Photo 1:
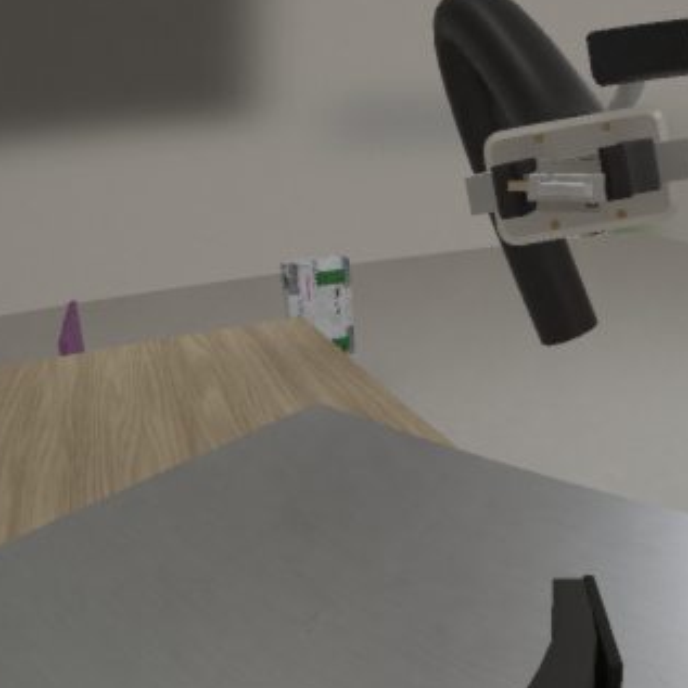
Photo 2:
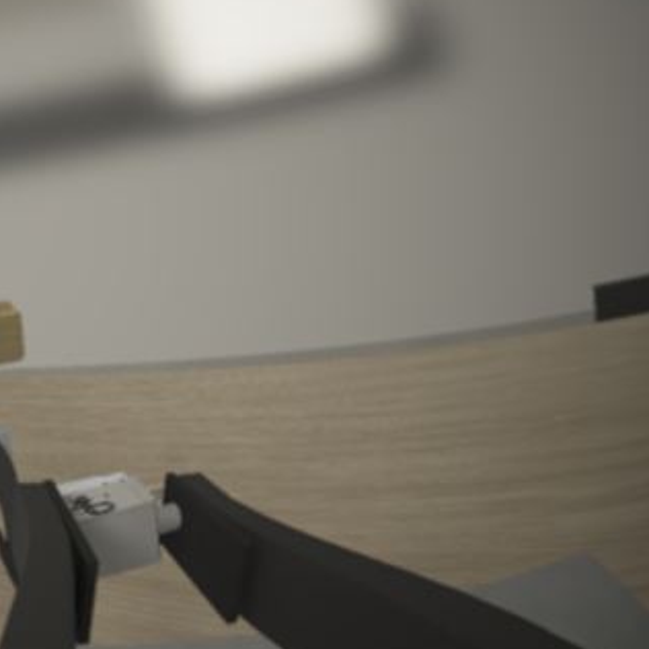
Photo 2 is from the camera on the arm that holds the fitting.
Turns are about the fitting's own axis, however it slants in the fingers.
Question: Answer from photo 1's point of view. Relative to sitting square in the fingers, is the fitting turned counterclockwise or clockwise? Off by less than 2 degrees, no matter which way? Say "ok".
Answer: clockwise

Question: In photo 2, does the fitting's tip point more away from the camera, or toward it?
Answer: away

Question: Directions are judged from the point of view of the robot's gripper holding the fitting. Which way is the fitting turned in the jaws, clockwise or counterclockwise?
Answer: counterclockwise

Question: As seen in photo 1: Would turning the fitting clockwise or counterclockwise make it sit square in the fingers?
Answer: counterclockwise

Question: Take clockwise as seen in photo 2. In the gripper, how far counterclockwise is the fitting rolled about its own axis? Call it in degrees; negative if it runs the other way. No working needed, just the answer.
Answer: 11
